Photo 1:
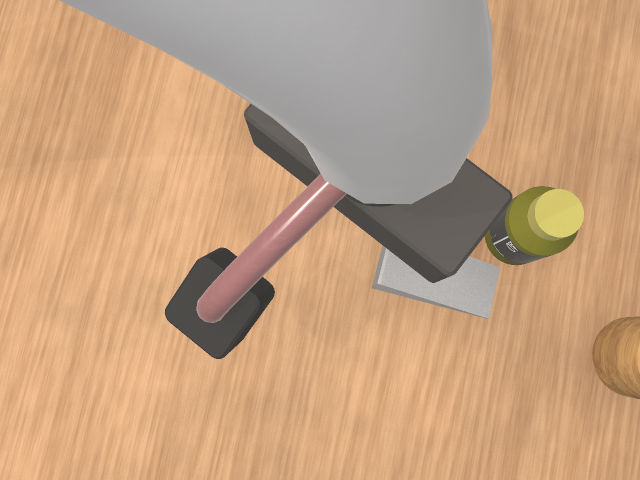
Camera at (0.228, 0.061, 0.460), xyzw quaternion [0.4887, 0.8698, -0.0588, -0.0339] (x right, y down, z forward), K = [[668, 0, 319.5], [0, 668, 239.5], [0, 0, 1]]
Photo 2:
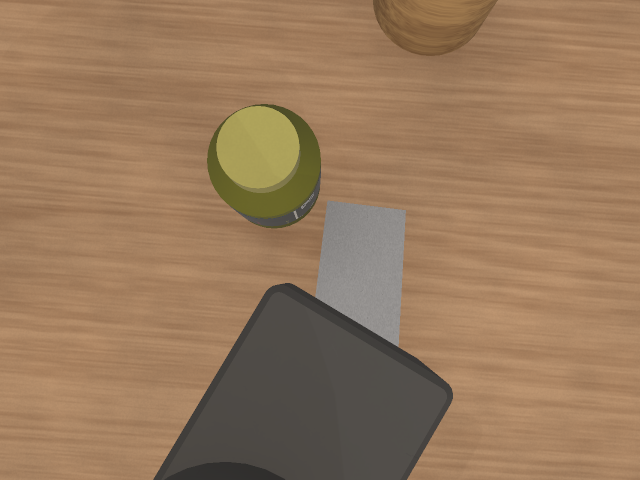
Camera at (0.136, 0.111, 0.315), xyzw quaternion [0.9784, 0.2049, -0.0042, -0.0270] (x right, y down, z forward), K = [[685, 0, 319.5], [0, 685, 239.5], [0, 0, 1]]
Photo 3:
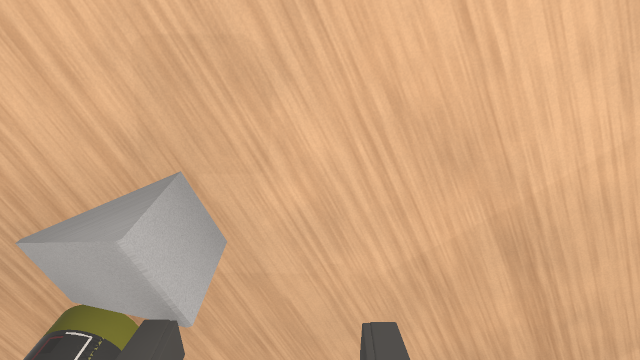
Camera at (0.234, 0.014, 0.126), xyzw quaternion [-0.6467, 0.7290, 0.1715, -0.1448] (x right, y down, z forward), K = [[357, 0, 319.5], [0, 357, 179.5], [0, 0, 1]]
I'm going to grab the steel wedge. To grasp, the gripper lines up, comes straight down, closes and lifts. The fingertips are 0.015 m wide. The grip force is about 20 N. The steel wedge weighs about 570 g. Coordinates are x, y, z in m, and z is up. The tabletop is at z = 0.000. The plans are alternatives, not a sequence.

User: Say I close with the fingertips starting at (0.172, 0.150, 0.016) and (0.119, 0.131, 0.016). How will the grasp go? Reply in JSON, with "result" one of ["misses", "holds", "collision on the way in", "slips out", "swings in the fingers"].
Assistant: {"result": "collision on the way in"}

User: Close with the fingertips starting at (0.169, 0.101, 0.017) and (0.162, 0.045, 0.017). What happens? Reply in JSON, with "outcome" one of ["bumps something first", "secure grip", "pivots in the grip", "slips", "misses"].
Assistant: {"outcome": "bumps something first"}

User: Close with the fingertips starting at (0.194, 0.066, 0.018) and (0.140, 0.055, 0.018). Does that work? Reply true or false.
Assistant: false

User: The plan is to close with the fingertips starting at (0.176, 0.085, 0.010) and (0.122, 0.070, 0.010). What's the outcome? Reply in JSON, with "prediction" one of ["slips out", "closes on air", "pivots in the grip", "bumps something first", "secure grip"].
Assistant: {"prediction": "bumps something first"}

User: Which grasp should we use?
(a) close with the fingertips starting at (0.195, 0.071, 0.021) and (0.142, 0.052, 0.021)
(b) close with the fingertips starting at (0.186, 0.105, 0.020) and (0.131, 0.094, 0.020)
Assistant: (b)
